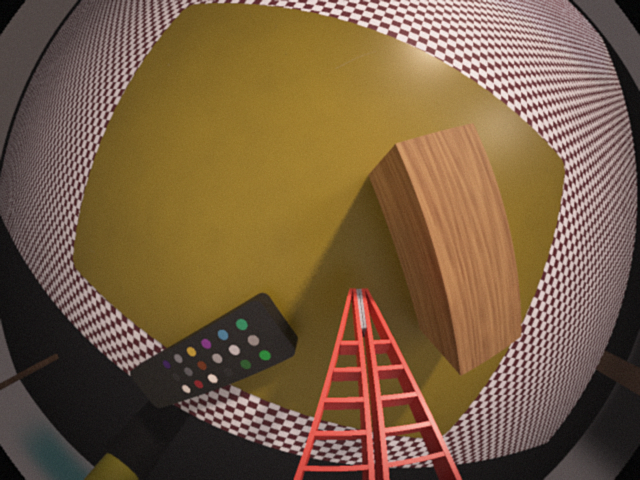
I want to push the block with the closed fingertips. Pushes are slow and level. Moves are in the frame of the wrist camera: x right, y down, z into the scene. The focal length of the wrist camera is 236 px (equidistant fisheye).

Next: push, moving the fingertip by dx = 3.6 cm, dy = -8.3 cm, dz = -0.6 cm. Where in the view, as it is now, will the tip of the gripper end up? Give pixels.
(426, 126)

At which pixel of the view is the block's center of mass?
(448, 250)

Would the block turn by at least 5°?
Yes.
